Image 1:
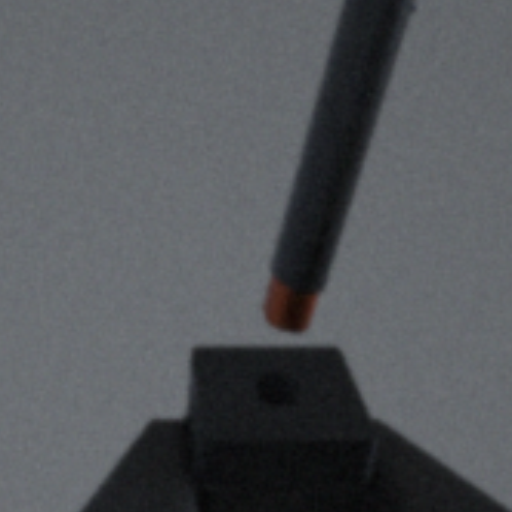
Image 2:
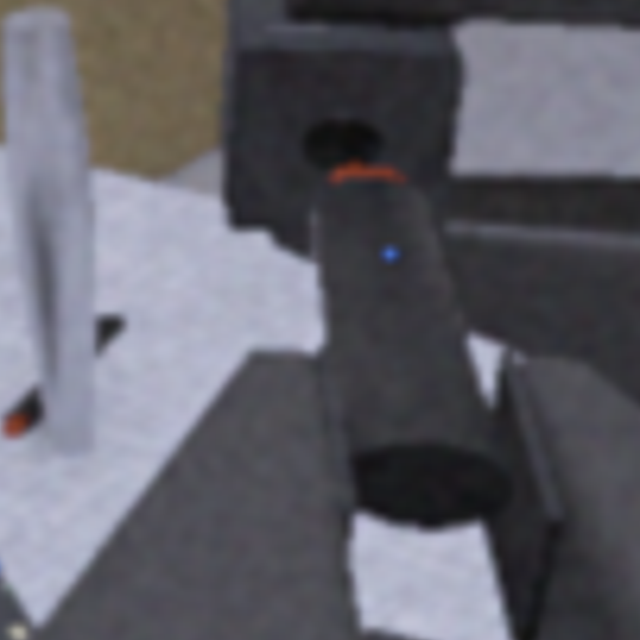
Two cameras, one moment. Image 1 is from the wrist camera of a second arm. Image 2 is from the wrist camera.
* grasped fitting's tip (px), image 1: (284, 319)
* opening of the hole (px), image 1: (277, 389)
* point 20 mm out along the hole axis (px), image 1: (299, 219)
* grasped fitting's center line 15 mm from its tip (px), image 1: (325, 179)
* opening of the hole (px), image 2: (342, 145)
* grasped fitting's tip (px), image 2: (366, 192)
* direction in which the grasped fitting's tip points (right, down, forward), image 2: [0.08, -0.38, 0.92]
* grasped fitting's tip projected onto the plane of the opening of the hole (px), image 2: (357, 151)
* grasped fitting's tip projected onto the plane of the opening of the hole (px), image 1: (274, 395)

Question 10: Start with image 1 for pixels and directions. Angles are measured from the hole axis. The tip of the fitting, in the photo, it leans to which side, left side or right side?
left

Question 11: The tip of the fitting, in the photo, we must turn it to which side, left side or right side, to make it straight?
right

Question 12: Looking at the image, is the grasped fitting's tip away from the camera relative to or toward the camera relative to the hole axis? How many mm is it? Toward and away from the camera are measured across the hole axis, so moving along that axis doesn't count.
toward, 1.5 mm

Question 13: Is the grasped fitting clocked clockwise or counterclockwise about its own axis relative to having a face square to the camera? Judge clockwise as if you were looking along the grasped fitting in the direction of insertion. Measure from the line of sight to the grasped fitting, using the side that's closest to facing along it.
counterclockwise

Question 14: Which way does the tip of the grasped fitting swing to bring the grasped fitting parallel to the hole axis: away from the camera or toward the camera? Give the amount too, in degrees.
away, 5°

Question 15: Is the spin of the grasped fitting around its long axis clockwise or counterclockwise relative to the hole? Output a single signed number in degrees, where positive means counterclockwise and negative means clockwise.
-1

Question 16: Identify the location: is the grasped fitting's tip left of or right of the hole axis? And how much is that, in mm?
left, 0.3 mm
